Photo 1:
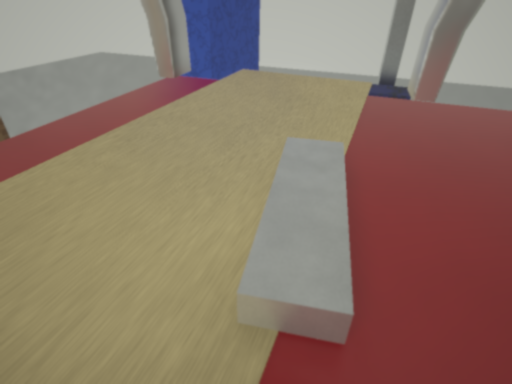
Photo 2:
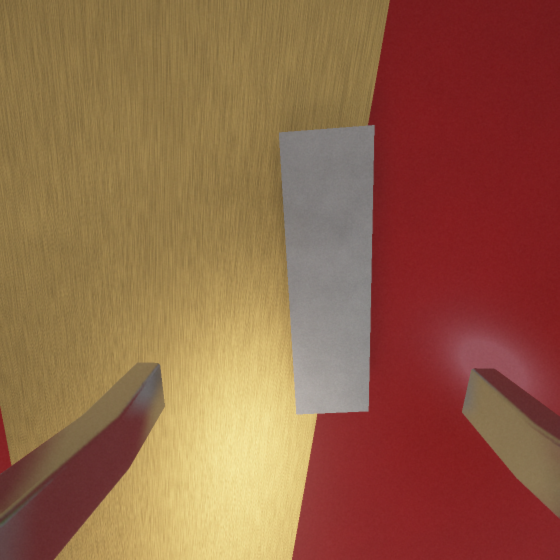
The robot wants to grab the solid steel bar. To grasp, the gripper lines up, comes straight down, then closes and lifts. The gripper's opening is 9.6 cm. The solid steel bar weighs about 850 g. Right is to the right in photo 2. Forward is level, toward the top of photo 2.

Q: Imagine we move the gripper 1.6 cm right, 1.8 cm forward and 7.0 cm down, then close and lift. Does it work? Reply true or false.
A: true
